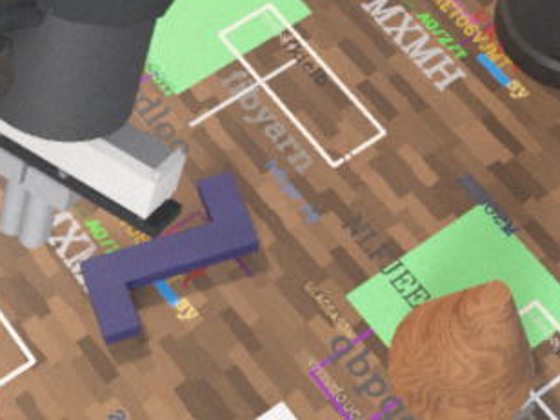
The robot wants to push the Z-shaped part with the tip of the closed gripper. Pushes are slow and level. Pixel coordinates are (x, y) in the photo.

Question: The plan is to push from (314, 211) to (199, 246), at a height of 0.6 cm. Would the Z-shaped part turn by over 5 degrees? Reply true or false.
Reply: false
